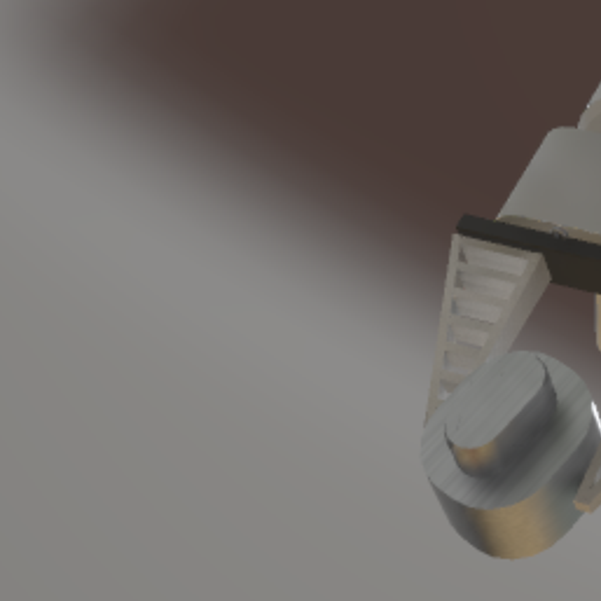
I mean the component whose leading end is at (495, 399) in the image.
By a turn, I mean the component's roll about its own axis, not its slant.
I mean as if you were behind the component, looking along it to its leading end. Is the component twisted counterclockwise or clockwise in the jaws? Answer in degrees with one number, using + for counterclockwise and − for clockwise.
16.8
